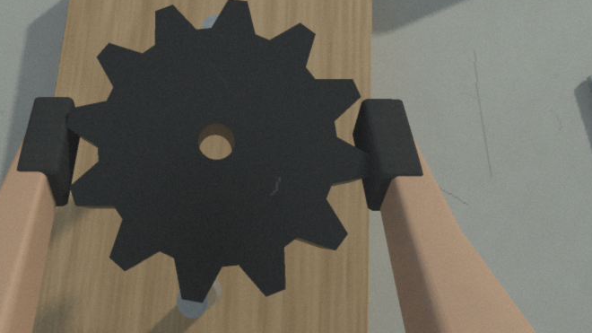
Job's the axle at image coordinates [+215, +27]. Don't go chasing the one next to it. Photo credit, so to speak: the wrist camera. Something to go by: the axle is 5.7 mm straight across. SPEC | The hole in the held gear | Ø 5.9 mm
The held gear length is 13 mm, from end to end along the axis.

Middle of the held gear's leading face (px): (215, 151)
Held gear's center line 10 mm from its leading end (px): (216, 143)
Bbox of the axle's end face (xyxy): [202, 14, 229, 40]
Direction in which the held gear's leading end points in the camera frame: [0.04, 0.25, 0.97]
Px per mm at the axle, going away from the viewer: 4.5
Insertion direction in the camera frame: [0.14, 0.28, 0.95]

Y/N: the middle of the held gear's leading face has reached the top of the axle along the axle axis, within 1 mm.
No
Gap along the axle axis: 6.2 mm
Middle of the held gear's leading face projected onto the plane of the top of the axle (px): (218, 156)

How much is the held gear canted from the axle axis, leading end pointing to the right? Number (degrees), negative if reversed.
-5

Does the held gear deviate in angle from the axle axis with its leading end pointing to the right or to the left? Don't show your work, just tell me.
Left

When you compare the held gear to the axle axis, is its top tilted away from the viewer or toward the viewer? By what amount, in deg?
Toward, 3°

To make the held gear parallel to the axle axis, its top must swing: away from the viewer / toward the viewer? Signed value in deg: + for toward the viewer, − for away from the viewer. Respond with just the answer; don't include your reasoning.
-3

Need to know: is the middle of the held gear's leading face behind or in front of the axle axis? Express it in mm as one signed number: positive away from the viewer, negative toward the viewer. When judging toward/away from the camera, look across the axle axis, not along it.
-25.6

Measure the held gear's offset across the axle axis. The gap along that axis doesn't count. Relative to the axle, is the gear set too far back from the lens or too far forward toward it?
Too far forward toward the lens, 25.6 mm.
